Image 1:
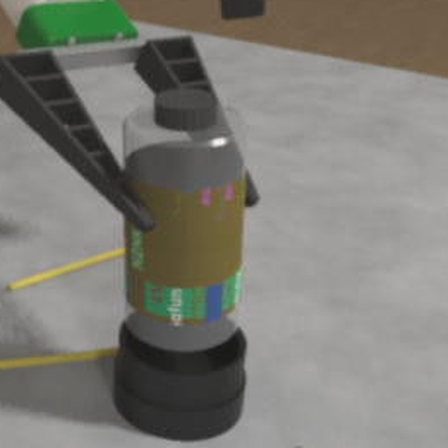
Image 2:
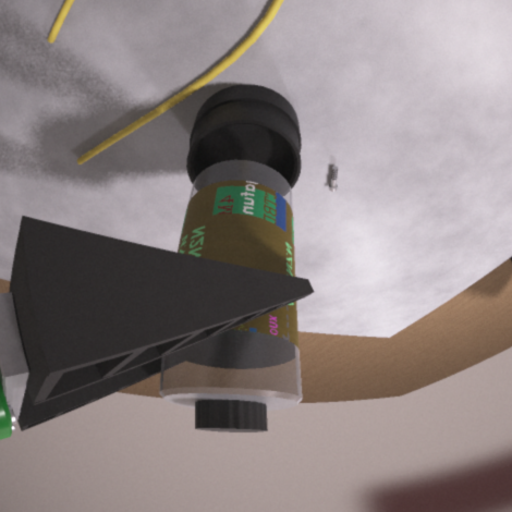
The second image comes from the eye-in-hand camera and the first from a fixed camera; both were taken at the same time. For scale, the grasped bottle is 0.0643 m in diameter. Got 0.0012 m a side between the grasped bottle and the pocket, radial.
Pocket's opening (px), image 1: (182, 336)
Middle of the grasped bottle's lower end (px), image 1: (181, 320)
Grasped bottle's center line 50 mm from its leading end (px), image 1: (182, 244)
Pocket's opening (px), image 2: (243, 169)
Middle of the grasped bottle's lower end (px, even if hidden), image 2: (241, 196)
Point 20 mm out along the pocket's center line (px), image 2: (242, 190)
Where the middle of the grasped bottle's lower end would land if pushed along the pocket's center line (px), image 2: (242, 179)
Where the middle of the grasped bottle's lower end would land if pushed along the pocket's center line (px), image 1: (179, 344)
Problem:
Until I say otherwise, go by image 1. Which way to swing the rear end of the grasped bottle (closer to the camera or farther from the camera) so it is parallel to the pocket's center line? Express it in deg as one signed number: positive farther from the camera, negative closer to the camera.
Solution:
1.5
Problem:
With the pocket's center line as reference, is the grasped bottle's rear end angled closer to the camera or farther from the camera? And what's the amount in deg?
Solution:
Closer, 1.5°
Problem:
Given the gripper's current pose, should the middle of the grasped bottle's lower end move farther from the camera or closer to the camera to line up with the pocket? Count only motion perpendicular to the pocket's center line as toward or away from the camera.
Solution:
Farther
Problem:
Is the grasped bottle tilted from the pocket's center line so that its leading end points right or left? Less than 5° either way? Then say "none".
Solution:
none
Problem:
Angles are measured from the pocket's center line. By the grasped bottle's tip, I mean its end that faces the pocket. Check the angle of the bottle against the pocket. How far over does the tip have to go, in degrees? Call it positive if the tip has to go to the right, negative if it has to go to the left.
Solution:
-3.1°
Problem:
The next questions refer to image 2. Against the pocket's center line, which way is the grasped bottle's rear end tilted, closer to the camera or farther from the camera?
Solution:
Farther
